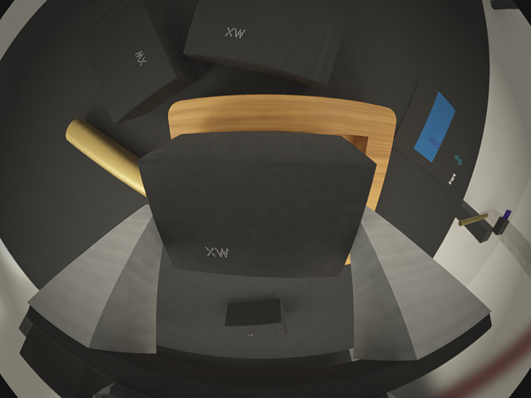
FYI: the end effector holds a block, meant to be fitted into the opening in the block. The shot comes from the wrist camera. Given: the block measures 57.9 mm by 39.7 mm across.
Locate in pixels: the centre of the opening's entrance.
(290, 184)
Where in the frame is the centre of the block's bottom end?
(259, 182)
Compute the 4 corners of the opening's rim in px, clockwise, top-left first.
(210, 132), (368, 136), (348, 225), (222, 226)
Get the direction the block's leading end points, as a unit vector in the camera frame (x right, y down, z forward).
[0.05, -0.50, 0.86]
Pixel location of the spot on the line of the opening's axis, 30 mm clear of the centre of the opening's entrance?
(302, 229)
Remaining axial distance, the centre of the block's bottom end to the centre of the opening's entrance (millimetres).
7.7 mm
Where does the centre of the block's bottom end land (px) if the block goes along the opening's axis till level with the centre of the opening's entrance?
(259, 174)
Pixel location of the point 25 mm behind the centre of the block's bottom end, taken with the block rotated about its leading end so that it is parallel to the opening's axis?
(257, 222)
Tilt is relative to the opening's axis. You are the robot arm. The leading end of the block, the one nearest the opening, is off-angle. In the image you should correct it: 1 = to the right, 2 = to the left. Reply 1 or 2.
2
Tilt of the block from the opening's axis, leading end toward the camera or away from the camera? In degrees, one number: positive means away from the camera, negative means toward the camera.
0
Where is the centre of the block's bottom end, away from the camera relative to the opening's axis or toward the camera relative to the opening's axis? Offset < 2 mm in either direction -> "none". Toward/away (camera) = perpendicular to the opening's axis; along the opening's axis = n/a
toward
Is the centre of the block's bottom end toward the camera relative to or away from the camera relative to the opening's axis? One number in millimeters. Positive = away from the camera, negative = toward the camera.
-6.7
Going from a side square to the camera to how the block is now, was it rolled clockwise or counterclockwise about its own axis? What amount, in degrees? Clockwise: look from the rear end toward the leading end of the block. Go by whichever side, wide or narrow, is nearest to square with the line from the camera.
counterclockwise, 8 deg
